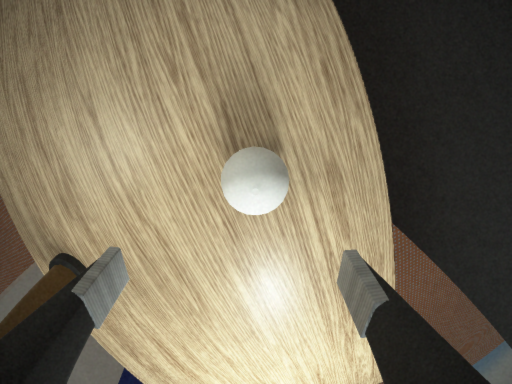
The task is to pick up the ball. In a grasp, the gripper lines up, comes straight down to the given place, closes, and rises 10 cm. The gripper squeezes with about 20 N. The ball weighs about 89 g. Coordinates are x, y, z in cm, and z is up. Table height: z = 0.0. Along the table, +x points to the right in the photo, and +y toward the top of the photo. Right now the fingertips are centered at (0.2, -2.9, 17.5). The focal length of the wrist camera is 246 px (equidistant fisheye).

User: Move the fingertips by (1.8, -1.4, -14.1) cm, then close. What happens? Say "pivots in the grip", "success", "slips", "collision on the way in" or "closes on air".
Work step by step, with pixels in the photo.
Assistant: Open fingertips: (209, 193) and (309, 193)
Their height above the table: 3.5 cm
Way in: clear.
The fingers overlap it by 3.0 cm from their tips.
Width at the pads: 6.4 cm
Once gripped, the pads press on it about 15° from head-on.
Weight: about 89 g
Center of mass: (255, 180), 1.2 cm horizontally from the middle of where it's gripped
The pads can hold that.
Answer: success

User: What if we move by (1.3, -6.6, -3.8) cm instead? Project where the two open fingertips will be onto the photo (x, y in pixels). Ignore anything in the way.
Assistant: (188, 308) and (324, 307)

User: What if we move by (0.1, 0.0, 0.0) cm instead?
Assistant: (126, 264) and (340, 267)
